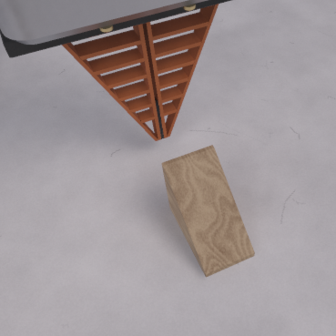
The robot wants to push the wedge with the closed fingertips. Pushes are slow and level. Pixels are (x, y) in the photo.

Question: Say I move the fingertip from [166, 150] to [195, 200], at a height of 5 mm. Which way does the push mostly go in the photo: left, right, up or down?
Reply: down

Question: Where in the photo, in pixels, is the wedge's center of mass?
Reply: [204, 207]

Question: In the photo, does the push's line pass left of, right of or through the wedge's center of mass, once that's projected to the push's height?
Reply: Through it

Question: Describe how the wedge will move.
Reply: It slides along with almost no turn.
